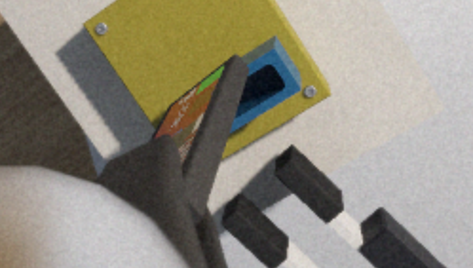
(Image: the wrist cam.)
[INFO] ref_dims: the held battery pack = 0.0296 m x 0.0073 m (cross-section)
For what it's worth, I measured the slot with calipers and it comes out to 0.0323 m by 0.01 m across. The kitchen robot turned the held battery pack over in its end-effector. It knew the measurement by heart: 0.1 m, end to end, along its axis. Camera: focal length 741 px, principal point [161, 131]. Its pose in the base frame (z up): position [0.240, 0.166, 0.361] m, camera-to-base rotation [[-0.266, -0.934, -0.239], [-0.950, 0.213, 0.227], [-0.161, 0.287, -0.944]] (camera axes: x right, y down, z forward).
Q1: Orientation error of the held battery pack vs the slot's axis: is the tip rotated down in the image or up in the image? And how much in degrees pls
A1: Up, 5 degrees

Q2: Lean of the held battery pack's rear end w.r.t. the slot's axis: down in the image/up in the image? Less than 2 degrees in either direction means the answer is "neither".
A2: Down

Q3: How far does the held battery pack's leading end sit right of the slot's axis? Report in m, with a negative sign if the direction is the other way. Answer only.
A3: -0.009

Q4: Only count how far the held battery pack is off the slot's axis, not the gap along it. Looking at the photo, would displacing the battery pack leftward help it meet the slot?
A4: No

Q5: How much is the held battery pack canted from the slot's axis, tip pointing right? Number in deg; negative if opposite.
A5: 2

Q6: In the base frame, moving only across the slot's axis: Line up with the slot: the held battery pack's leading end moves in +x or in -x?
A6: -x

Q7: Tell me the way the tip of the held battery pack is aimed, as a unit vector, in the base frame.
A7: [0.07, -0.06, -1.00]

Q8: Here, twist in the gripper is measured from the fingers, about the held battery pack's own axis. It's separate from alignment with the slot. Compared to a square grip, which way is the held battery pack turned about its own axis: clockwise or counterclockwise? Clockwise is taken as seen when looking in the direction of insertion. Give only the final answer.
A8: Counterclockwise

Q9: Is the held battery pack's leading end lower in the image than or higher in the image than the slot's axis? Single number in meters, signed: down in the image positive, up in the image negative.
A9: -0.005

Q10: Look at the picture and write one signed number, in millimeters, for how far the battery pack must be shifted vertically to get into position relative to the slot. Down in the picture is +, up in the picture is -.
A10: +5 mm

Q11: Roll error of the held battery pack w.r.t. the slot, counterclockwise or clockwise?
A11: Counterclockwise

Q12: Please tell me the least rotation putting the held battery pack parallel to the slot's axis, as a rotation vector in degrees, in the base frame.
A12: [3, 4, 0]

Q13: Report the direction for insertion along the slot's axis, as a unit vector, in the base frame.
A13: [0.00, 0.00, -1.00]
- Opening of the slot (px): [237, 100]
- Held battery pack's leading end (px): [208, 89]
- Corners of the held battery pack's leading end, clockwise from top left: [167, 107], [236, 52], [250, 70], [181, 123]
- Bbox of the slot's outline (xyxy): [193, 64, 283, 134]
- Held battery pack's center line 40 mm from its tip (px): [187, 134]
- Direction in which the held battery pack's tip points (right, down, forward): [0.20, -0.36, 0.91]
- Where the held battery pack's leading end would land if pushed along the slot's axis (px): [209, 85]
